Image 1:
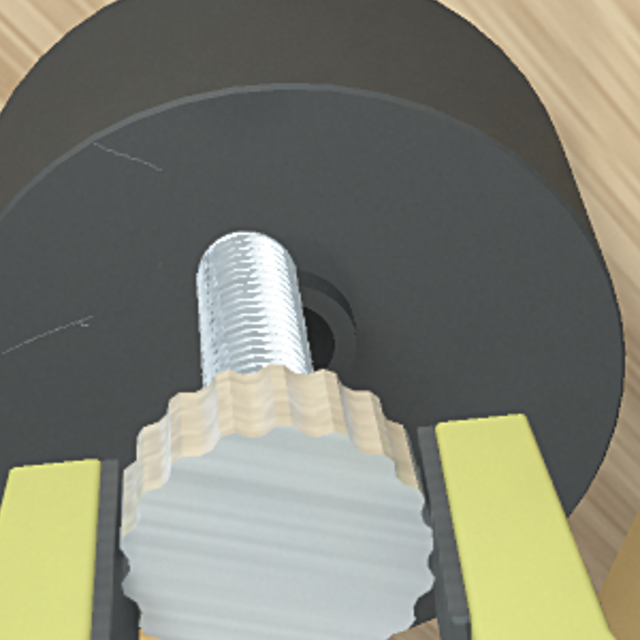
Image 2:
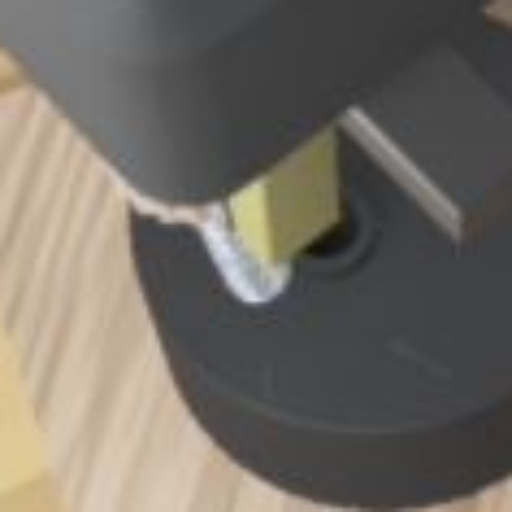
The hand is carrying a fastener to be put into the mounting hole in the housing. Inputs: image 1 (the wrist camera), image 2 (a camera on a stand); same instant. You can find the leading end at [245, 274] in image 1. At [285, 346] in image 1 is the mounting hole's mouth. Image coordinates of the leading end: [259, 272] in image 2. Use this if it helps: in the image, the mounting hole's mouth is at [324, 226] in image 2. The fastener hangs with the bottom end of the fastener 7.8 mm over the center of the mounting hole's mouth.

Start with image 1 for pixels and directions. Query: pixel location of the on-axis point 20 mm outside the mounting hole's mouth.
[294, 456]
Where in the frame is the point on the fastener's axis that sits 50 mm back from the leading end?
[279, 556]
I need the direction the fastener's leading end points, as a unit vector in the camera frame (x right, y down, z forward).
[-0.10, -0.53, 0.84]
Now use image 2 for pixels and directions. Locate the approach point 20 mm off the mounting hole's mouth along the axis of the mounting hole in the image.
[313, 163]
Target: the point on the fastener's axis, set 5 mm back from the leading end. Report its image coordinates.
[252, 257]
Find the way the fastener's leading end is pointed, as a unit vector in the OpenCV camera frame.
[0.07, 0.40, 0.91]
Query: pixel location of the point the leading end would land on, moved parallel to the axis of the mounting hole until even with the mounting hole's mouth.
[265, 295]
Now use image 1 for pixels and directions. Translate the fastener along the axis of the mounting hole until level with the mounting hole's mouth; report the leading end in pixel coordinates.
[243, 235]
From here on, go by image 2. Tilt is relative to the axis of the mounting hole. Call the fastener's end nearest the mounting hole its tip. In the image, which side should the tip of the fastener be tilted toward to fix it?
Left
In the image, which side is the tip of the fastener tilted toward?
Right
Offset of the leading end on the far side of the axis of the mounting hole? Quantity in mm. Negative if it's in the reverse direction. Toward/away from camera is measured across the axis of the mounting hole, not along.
-9.3
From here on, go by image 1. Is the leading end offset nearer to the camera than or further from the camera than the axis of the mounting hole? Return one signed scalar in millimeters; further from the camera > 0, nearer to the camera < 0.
-13.9
